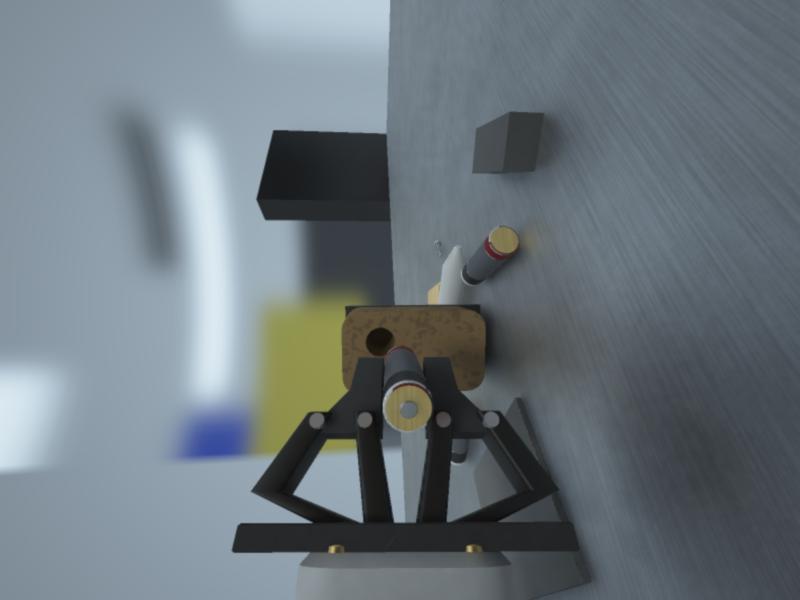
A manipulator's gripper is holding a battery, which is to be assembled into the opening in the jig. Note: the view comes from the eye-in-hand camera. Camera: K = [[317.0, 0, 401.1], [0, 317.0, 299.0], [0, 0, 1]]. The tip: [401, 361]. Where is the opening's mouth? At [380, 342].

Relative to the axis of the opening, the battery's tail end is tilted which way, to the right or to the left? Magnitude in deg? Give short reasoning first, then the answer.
Tip at [401, 361]
50 mm back along its center line: [408, 408]
If it were straight, that would be at [416, 408]
The difference has a component of 7.8 px to the left
At about 3.58 px/mm, that's 7.8 / 3.58 = 2.2 mm
Its tail end leans asin(2.2 / 50) = 3° that way, so its tip points to the right
=> left, 3°
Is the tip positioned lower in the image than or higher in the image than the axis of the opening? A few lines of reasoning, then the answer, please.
Tip at [401, 361], opening at [380, 342]
Gap along the axis ≈ 29.6 mm
Pushed straight in, it lands at [396, 347]
Its miss has a component of 5.4 px toward the bottom of the picture
Scale that way ≈ 1.88 px/mm
Offset = 5.4 / 1.88 = 2.9 mm
=> lower
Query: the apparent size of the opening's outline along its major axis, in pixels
29 px
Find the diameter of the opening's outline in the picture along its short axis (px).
29 px
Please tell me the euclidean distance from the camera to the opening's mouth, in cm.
16.8 cm
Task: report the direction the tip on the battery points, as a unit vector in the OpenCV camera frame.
[-0.04, -0.06, 1.00]
